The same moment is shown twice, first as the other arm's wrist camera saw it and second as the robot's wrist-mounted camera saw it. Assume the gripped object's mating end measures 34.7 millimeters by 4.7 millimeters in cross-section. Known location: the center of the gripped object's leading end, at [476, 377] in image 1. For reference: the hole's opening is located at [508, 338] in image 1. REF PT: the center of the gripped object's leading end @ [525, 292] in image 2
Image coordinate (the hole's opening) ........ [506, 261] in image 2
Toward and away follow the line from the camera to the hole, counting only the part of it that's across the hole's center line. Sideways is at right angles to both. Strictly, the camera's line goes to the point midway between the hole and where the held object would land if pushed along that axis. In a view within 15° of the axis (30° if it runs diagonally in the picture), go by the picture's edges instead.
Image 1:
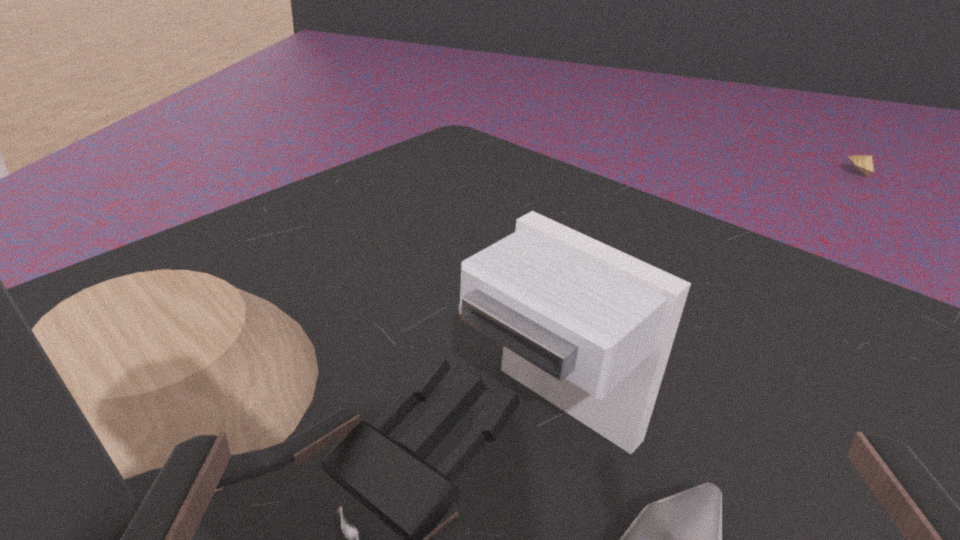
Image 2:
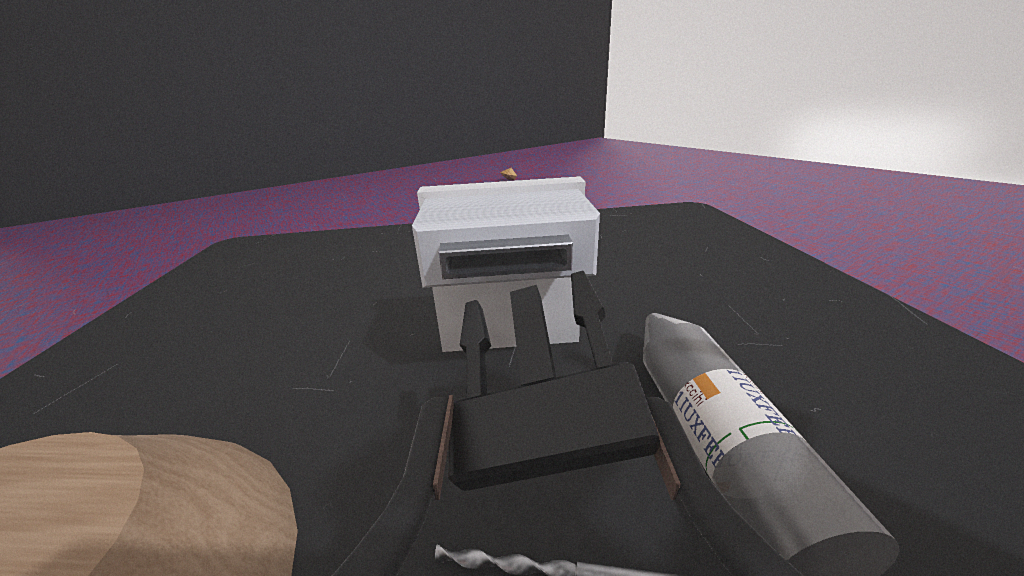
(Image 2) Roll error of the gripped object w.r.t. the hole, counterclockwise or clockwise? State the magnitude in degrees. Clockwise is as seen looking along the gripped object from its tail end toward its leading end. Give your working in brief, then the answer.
Across its leading end, its midline runs from [467, 308] to [585, 276]
Matched to the hole, that would run from [464, 297] to [586, 287]
So it's rolled about 16° counterclockwise
Answer: Counterclockwise, 16°
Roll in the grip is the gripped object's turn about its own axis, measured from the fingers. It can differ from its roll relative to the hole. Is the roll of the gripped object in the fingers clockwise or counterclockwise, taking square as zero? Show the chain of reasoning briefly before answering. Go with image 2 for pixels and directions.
Across its leading end, its midline runs from [467, 308] to [585, 276]
Square in the fingers, that would run from [463, 296] to [585, 289]
So it's rolled about 17° counterclockwise
Answer: Counterclockwise
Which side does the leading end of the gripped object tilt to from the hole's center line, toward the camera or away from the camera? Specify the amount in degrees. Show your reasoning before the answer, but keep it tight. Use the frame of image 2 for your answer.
Leading end at [525, 292]
30 mm back along its center line: [542, 400]
If it were straight, that would be at [540, 367]
The difference has a component of 38.3 px away from the camera
At about 3.92 px/mm, that's 38.3 / 3.92 = 9.8 mm
Its tail end leans asin(9.8 / 30) = 19° that way, so its leading end points toward the camera
Answer: Toward, 19°
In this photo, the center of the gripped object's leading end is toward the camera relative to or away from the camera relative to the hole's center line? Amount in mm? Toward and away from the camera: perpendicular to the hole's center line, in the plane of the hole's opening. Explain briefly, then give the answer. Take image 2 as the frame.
Image 2: leading end at [525, 292], hole at [506, 261]
Image 1: leading end at [476, 377], hole at [508, 338]
Let g be the gap along the axis, d the offset away from image 2's camera, and s the offset to the right in image 2
s ≈ 3.6 mm
In image 2 it looks 8.5 mm out along the axis: 0.4 g + 0.92 d - 0.04 s = 8.5
In image 1 it looks 13.5 mm out along the axis: 0.78 g + 0.47 d - 0.41 s = 13.5
Solving: g = 18.3 mm, d = 1.4 mm
Answer: Away, 1.4 mm
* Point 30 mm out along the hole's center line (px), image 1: [436, 389]
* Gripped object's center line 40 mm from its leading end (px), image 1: [373, 492]
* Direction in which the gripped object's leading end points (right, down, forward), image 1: [0.64, -0.64, 0.43]
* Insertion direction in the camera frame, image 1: [0.67, -0.39, 0.64]
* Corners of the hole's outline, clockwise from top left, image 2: [444, 256], [567, 248], [566, 266], [447, 274]
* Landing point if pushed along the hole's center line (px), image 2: [519, 263]
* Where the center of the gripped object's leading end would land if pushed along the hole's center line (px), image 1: [518, 346]
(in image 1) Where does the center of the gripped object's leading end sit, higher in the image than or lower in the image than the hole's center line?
Lower
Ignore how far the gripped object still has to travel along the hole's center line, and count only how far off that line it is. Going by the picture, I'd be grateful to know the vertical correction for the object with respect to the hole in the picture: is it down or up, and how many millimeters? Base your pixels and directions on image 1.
Up, 3.7 mm
